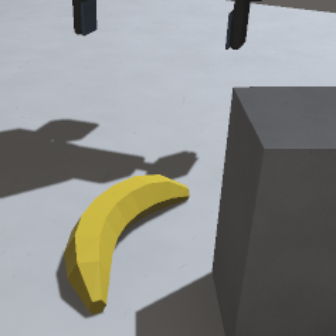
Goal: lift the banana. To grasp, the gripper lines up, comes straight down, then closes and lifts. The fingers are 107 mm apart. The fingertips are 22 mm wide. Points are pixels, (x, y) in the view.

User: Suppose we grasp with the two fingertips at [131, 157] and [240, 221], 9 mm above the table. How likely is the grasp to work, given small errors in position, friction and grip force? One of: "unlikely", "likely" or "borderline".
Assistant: borderline
